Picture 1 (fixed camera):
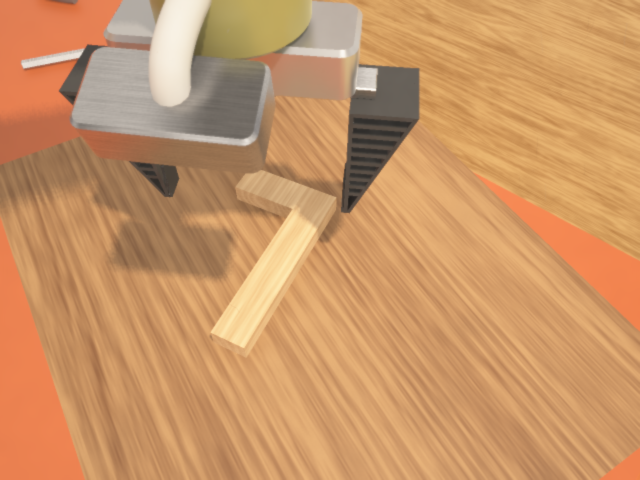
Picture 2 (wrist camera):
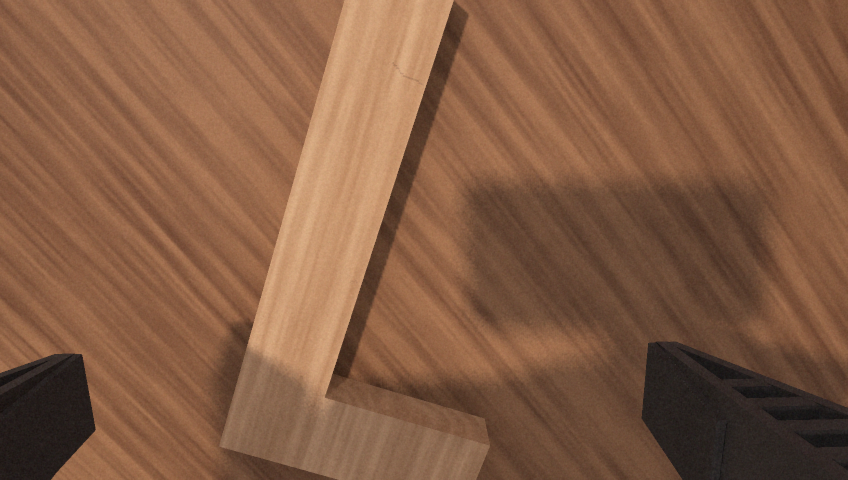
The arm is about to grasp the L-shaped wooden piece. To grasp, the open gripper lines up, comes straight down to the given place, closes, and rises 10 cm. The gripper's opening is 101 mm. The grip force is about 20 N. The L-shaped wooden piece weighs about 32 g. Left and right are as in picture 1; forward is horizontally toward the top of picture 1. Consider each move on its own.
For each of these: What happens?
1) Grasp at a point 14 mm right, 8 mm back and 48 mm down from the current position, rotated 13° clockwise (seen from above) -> It's held firmly, and lifts cleanly.
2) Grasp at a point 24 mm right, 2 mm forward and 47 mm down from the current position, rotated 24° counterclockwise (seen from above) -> It's held firmly, and lifts cleanly.
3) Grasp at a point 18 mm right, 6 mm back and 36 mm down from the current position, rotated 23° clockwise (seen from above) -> The fingers miss it, and close on air.
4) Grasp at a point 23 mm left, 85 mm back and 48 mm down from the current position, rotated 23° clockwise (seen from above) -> The fingers miss it, and close on air.
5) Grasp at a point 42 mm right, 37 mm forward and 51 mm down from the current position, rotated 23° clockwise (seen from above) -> A finger hits the L-shaped wooden piece on the way in.
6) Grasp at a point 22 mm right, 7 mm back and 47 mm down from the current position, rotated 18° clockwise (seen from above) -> It's held firmly, and lifts cleanly.
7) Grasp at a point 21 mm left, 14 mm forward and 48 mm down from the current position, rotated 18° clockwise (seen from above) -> A finger hits the L-shaped wooden piece on the way in.
